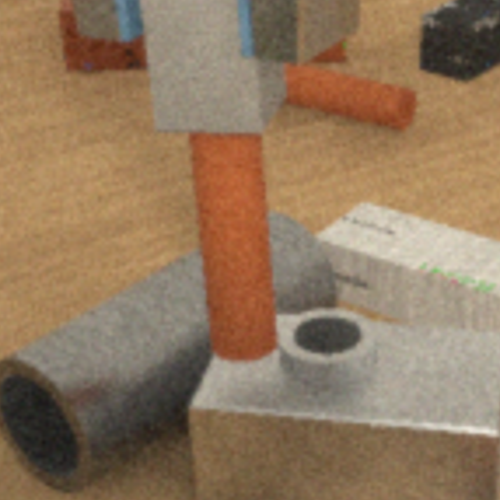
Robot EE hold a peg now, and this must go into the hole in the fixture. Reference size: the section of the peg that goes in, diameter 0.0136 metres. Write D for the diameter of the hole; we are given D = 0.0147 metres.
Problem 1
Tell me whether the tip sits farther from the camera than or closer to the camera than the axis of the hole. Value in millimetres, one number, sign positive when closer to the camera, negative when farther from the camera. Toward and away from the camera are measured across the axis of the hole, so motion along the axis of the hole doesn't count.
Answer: 7.3
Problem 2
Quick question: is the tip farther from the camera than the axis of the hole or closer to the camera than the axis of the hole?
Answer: closer
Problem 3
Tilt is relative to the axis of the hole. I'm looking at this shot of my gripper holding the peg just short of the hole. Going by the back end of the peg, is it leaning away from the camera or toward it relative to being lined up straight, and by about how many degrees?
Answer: Away from the camera, 3°
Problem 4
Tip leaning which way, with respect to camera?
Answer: Toward the camera.
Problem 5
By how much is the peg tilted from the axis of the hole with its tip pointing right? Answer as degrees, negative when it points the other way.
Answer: 1
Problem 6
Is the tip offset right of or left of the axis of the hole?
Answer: left
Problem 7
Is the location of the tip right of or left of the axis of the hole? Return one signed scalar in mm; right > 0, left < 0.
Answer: -17.2
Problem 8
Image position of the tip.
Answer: (244, 345)
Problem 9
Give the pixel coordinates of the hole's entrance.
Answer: (327, 335)
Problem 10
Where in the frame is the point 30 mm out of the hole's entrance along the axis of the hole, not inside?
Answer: (323, 207)
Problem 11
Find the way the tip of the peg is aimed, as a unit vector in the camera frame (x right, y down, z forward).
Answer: [0.04, 0.86, 0.52]
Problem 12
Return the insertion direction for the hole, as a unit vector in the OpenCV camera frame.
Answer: [0.02, 0.82, 0.57]
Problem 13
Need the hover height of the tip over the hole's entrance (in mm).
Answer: 3.2
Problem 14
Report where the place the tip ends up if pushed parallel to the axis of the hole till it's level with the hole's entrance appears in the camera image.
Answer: (245, 358)
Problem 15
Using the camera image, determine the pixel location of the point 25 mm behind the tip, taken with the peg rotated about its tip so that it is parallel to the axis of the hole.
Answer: (237, 237)
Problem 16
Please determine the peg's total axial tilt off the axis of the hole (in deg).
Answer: 4
